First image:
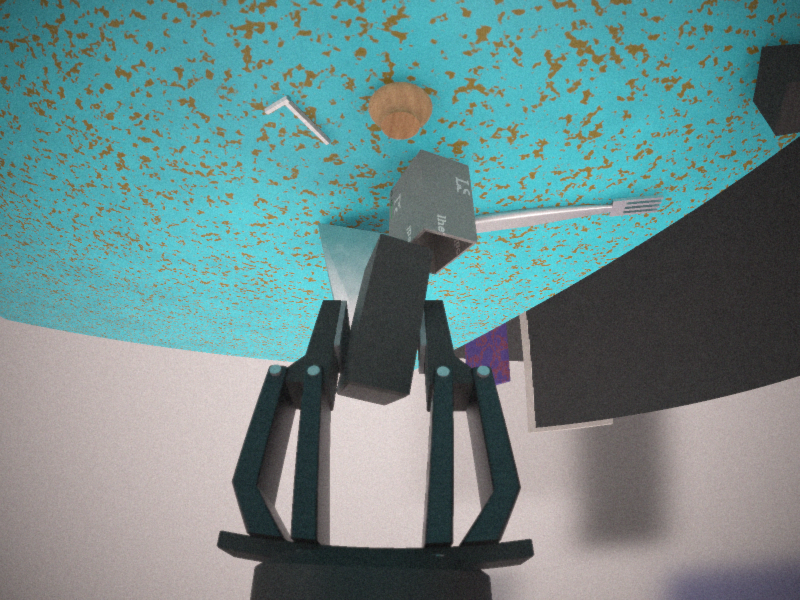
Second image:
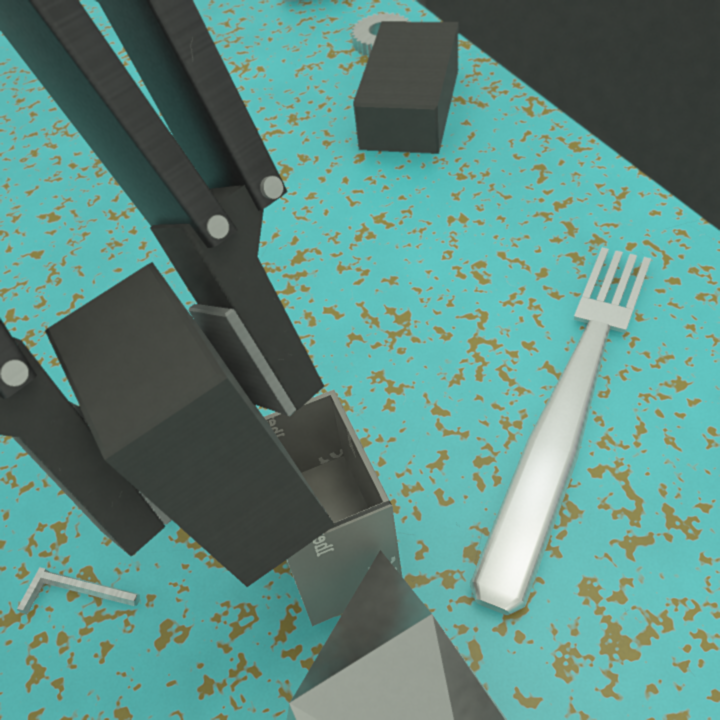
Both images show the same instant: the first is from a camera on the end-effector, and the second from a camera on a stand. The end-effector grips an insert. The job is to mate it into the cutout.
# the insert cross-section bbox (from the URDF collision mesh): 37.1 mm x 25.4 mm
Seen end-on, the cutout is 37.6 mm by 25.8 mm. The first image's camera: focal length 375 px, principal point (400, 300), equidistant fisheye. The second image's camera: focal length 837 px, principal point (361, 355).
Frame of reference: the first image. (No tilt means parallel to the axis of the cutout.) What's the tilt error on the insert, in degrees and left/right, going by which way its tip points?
10° right

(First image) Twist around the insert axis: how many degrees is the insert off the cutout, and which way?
8°, counterclockwise

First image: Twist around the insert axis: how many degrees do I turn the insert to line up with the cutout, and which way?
8°, clockwise

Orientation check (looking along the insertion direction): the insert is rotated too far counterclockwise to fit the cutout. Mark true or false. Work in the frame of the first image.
True

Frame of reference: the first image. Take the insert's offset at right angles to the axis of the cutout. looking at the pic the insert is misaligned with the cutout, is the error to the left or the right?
to the left

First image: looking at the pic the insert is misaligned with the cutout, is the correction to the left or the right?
to the right

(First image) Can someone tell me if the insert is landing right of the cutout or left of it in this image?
It's landing left of it.

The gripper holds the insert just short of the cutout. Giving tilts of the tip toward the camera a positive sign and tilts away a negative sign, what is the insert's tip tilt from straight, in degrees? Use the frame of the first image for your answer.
-4°

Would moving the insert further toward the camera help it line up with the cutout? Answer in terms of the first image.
No

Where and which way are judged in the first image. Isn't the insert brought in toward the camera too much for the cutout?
Yes

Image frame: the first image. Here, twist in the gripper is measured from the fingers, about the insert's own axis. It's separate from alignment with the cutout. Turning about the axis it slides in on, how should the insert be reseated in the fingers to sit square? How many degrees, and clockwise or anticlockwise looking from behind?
16 degrees anticlockwise

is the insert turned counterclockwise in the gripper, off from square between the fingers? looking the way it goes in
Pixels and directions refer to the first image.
no

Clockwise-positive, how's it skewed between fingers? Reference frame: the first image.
+16°
